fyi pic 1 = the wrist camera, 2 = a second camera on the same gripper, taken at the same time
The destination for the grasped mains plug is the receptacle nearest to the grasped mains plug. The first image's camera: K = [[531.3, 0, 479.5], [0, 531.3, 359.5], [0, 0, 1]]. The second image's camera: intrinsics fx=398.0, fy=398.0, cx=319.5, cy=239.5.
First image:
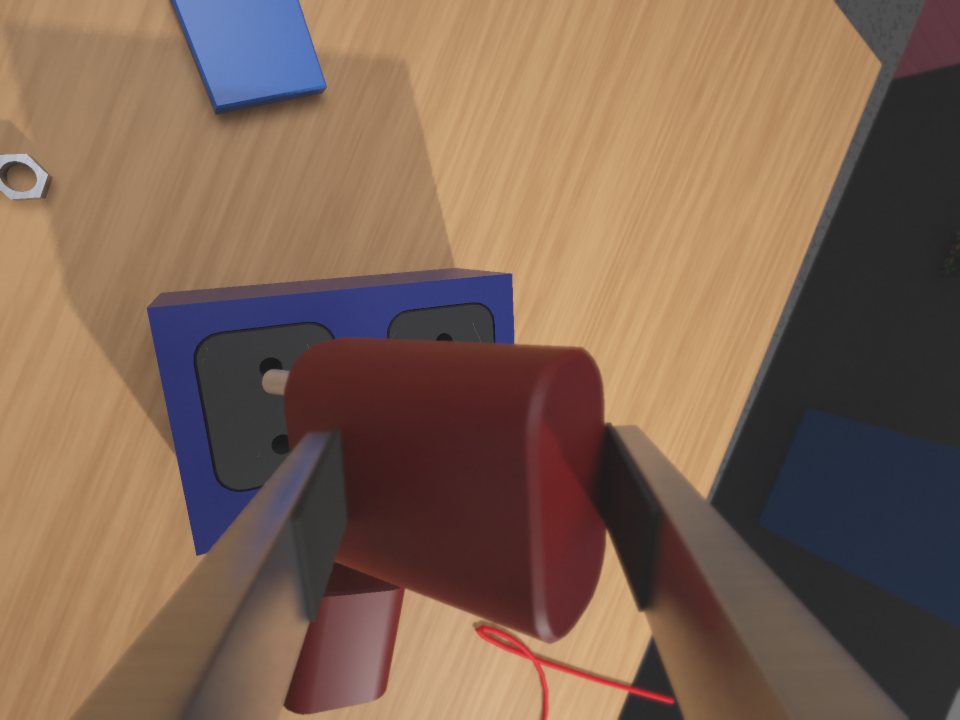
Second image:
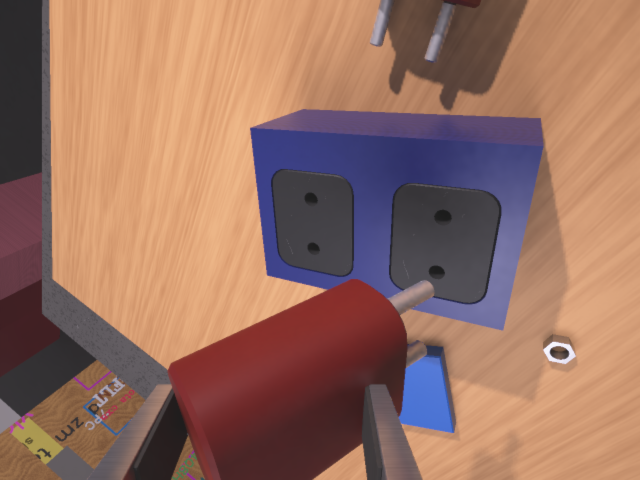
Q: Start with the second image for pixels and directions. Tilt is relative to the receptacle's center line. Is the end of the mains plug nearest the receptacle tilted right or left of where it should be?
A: right
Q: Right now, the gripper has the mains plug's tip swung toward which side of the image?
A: Right
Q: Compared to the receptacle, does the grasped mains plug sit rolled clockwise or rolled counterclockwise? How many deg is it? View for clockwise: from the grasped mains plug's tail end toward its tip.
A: 2° clockwise
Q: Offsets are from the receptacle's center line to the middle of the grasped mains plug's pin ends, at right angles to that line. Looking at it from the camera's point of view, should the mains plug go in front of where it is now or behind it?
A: front
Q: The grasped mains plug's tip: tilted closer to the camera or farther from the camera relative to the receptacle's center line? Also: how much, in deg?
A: 9° closer
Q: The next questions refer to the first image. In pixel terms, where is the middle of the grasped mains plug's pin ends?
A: [278, 432]
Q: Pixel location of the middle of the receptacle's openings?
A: [276, 406]
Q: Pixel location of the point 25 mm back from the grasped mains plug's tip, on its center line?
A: [379, 453]
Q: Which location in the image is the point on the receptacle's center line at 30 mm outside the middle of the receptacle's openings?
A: [295, 450]
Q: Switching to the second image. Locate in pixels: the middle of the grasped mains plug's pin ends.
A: [425, 318]
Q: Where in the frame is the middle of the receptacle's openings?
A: [439, 245]
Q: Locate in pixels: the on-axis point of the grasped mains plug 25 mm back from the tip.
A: [345, 366]
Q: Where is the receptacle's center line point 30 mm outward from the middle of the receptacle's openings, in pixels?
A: [417, 299]
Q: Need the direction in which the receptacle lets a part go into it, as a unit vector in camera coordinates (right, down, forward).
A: [0.43, -0.43, 0.80]
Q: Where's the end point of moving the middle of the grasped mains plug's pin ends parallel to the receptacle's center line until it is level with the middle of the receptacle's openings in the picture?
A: [446, 260]
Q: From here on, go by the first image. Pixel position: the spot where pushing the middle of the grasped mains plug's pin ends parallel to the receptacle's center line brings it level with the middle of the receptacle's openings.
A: [262, 390]
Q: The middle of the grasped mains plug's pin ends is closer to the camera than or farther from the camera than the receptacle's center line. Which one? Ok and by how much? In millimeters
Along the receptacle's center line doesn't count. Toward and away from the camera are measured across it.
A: 4.9 mm closer
